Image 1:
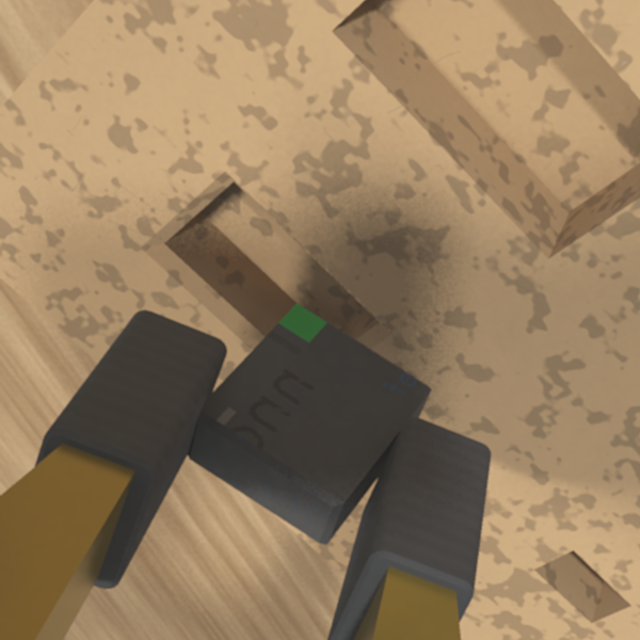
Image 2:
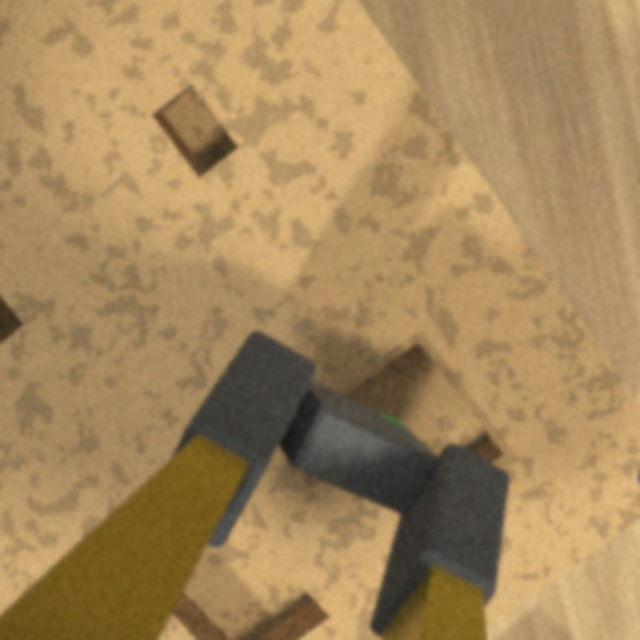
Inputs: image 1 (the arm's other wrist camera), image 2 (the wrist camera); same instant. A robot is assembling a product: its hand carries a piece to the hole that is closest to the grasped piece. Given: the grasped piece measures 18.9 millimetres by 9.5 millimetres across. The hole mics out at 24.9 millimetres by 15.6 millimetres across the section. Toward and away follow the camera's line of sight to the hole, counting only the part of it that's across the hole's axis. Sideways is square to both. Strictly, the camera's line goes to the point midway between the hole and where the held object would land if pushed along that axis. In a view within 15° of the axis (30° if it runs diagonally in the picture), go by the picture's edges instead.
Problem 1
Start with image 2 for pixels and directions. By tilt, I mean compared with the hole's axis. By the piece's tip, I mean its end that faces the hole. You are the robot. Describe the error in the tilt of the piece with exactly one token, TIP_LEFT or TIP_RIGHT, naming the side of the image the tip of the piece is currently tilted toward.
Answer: TIP_LEFT
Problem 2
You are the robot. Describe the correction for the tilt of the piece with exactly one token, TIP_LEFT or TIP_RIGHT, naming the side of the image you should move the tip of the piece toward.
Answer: TIP_RIGHT
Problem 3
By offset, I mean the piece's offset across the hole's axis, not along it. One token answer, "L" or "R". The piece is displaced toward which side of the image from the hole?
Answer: L
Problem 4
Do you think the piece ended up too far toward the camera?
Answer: Yes
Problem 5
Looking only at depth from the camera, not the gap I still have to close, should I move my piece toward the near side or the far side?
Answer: Toward the far side.
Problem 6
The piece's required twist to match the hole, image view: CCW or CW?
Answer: CW
